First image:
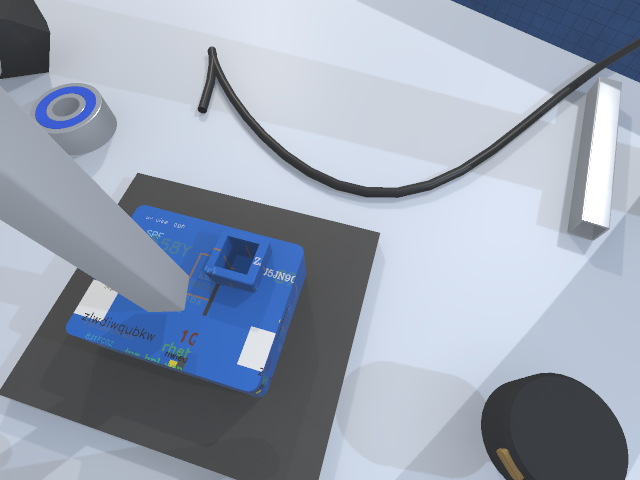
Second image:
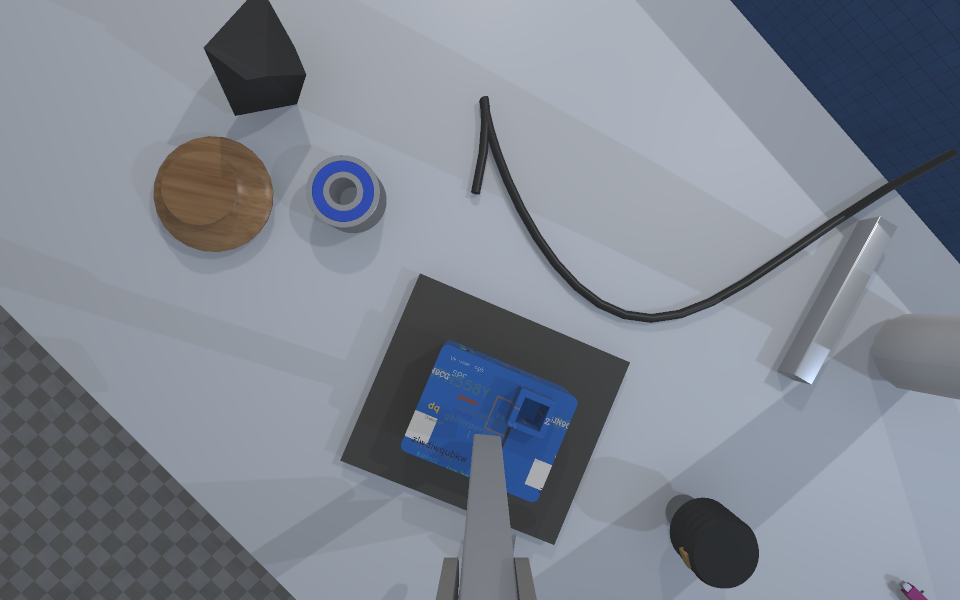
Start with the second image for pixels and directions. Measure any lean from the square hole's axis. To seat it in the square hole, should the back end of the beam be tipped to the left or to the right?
right
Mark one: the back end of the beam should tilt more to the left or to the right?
right
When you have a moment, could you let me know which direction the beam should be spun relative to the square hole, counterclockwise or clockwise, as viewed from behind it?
Clockwise
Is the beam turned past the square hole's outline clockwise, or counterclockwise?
counterclockwise
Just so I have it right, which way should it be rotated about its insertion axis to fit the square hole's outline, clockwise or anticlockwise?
Clockwise
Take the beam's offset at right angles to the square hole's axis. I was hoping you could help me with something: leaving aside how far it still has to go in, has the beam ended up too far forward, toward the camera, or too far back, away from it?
back
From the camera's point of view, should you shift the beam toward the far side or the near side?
The near side
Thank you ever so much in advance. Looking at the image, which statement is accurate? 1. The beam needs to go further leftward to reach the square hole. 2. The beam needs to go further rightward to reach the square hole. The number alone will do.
2
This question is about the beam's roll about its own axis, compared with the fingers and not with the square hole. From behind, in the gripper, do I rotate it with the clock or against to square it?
against
